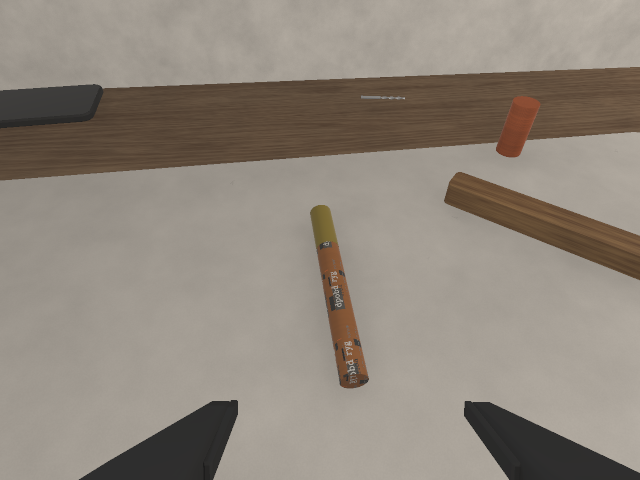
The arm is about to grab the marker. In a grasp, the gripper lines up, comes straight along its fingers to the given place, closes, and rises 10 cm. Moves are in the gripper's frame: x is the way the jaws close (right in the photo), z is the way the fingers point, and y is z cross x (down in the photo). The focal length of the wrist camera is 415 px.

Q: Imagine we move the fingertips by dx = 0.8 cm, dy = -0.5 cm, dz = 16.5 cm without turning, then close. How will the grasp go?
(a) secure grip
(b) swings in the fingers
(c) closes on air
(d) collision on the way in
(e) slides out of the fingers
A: a
